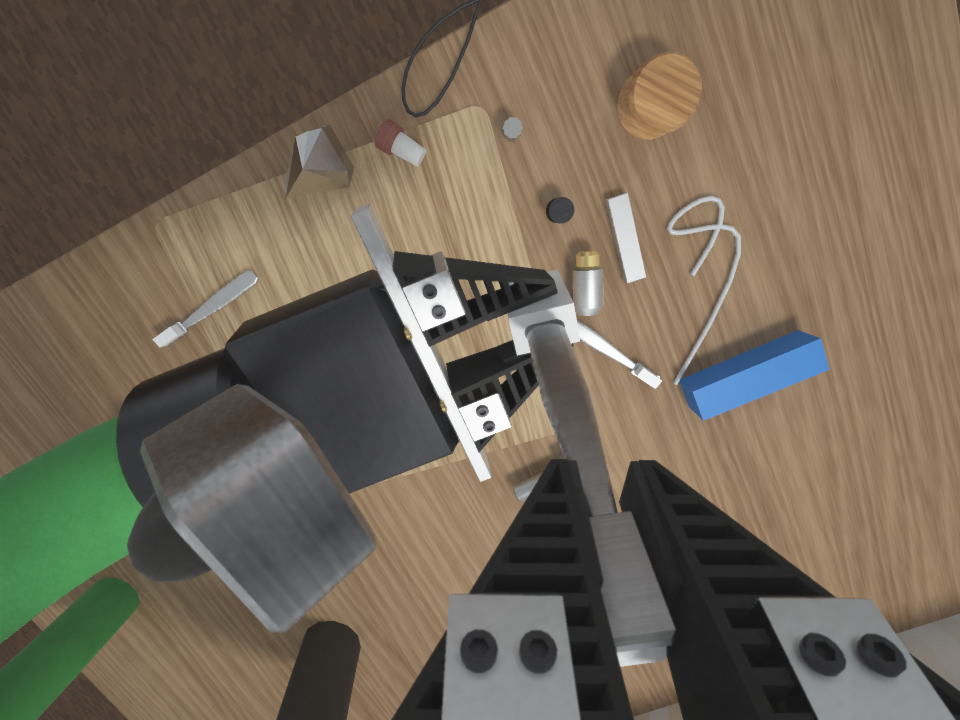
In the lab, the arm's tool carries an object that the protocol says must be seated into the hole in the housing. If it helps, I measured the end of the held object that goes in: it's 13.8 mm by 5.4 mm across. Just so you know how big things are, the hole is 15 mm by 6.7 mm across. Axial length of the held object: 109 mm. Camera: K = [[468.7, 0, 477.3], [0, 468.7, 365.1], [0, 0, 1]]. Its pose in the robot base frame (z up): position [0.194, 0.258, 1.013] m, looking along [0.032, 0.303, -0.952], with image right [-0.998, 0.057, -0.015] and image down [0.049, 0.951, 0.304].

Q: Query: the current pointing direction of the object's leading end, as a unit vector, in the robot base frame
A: [0.03, -0.27, -0.96]
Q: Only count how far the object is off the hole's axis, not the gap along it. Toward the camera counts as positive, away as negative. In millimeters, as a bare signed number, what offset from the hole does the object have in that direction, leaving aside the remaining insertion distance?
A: 1.7
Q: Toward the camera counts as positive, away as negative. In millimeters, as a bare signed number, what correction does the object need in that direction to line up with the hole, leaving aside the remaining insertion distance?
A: -1.7
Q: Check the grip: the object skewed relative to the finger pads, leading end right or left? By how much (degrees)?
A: Left, 2°
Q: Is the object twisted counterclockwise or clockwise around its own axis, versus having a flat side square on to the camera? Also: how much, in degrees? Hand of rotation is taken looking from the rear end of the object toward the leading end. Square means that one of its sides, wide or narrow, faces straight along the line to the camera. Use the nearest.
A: Clockwise, 8°
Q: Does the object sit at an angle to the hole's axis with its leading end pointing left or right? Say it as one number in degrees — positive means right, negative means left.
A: -1
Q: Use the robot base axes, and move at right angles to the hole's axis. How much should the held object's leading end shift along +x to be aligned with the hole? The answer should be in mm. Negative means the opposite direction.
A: -0.3
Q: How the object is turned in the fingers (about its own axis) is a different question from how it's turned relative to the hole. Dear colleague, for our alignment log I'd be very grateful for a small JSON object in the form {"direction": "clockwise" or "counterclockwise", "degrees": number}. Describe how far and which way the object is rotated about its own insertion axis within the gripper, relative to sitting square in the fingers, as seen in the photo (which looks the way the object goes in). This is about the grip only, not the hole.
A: {"direction": "counterclockwise", "degrees": 12}
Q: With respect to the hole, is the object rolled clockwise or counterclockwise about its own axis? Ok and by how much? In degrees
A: Clockwise, 2°
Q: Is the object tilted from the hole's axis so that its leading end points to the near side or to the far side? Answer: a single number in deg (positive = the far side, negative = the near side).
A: -5
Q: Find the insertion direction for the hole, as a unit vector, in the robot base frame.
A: [0.00, -0.19, -0.98]
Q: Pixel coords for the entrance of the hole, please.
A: (544, 330)
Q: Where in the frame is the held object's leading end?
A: (544, 328)
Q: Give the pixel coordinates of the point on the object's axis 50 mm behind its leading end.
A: (572, 417)
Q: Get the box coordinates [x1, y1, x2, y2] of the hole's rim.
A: [524, 319, 564, 340]
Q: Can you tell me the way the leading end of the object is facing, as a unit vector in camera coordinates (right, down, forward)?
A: [-0.03, -0.55, 0.83]
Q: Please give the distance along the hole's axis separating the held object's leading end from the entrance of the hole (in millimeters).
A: 2.4 mm
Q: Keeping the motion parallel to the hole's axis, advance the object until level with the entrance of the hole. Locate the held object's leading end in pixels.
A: (543, 325)
